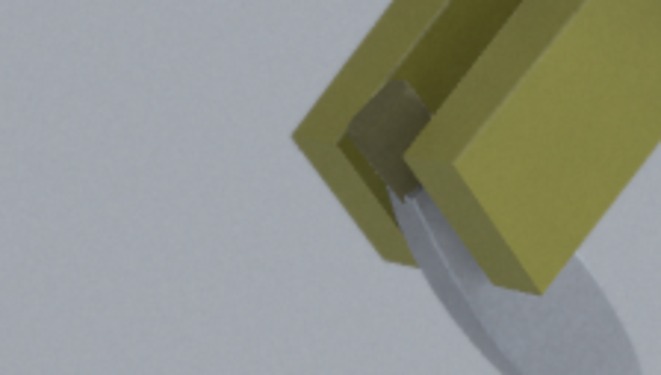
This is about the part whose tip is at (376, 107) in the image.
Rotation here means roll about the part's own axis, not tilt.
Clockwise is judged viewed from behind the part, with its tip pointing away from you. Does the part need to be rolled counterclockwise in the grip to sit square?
no
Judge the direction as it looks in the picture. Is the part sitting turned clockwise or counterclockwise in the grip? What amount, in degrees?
clockwise, 13°
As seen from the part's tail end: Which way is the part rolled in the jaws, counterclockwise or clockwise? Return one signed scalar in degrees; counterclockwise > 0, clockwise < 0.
13
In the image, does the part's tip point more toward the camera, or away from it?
toward
